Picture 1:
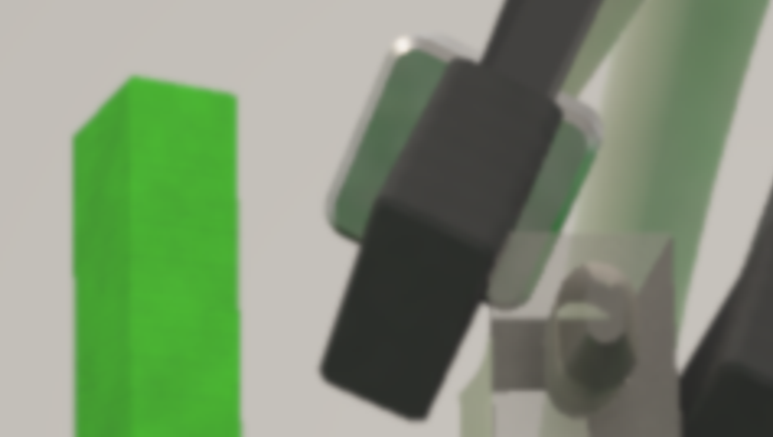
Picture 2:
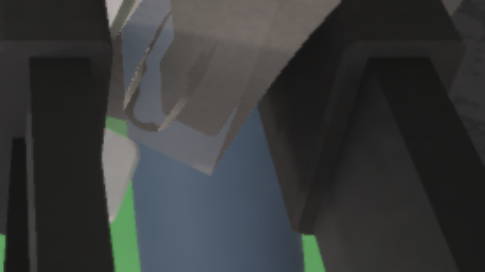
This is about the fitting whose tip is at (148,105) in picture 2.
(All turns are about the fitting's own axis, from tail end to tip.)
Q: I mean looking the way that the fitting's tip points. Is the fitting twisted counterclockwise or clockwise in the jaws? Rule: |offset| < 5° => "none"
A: Clockwise
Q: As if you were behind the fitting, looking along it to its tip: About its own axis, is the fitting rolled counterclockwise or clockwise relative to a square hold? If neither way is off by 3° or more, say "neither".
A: Clockwise
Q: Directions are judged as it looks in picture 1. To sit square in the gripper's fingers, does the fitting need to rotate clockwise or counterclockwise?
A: Clockwise
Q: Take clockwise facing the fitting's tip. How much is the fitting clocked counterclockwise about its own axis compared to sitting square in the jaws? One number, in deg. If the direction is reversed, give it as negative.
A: 26
